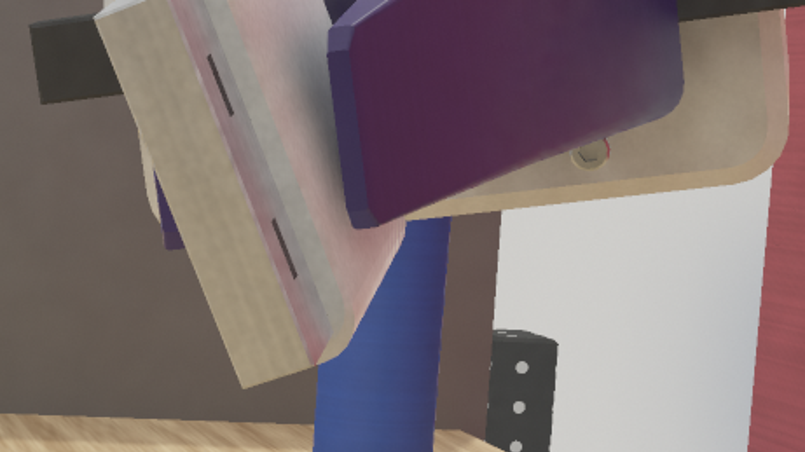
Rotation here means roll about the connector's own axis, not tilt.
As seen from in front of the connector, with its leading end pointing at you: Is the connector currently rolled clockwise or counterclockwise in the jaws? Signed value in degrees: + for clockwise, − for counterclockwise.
-13
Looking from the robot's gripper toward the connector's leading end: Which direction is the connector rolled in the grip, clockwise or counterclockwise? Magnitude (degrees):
clockwise, 13 degrees
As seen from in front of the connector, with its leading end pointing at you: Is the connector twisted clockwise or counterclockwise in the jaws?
counterclockwise
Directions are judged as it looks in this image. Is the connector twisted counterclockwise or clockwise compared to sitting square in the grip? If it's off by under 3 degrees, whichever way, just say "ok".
counterclockwise
